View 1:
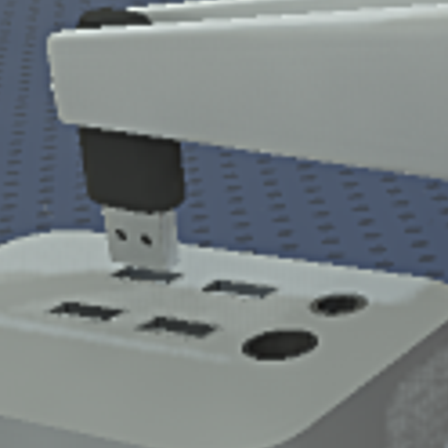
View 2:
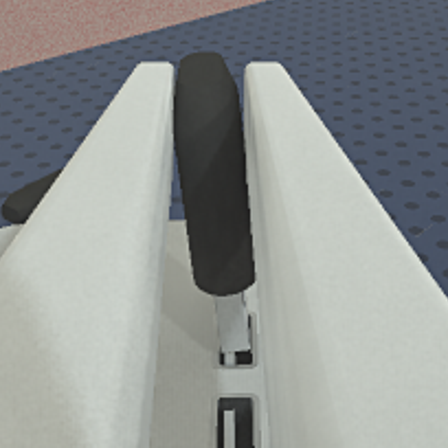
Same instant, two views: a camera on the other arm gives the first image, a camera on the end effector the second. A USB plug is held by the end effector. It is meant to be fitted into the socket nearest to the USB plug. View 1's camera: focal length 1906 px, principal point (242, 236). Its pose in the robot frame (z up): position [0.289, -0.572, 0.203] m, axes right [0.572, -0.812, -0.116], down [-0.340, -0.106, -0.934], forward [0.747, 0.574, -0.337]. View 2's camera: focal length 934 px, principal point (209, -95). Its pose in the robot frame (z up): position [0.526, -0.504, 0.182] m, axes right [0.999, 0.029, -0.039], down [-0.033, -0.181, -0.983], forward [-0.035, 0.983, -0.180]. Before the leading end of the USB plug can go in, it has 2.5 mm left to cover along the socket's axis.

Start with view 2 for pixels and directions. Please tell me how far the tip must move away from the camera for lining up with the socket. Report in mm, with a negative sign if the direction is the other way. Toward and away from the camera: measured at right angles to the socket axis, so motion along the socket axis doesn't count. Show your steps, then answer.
View 2: tip at (234, 325), socket at (235, 338)
View 1: tip at (145, 261), socket at (146, 275)
Let g be the gap along the axis, d the offset away from view 2's camera, and s the offset to the right in view 2
s ≈ -0.1 mm
In view 2 it looks 2.0 mm out along the axis: 0.82 g + 0.58 d = 2.0
In view 1 it looks 0.1 mm across the axis (right is positive): -0.77 d + 0.63 s = 0.1
Solving: g = 2.6 mm, d = -0.2 mm
So: 0.2

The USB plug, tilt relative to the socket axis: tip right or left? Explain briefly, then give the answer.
Tip at (234, 325)
30 mm back along its center line: (212, 155)
If it were straight, that would be at (227, 147)
The difference has a component of 15.5 px left
At about 6.63 px/mm, that's 15.5 / 6.63 = 2.3 mm
Its top leans asin(2.3 / 30) = 4° that way, so its tip points right
So: right

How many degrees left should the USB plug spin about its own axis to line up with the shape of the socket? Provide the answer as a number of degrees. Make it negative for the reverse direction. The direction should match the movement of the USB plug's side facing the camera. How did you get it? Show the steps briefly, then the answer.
Across its tip, its midline runs from (220, 326) to (248, 323)
Matched to the socket, that would run from (220, 326) to (248, 324)
So it's rolled about 2° right
So: 2

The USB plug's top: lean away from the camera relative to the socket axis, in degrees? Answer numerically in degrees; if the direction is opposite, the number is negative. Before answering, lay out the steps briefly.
If it were straight, the USB plug would be seen about 55° from end-on
It's seen about 51° from end-on
Its top leans 55 - 51 = 4° closer to the camera, so its tip points farther from the camera
So: -4
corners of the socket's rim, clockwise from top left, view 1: (109, 276), (127, 266), (184, 274), (166, 285)
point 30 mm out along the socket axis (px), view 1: (122, 107)
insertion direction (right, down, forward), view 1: [0.12, 0.93, 0.34]
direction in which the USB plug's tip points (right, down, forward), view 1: [0.09, 0.89, 0.44]
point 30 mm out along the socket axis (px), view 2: (228, 162)
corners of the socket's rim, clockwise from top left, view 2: (220, 314), (251, 314), (252, 365), (218, 365)
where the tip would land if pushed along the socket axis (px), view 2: (234, 339)
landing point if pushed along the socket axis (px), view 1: (147, 275)

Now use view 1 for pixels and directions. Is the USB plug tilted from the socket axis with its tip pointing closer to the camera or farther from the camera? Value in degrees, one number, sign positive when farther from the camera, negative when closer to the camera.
6

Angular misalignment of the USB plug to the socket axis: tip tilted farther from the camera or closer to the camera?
farther
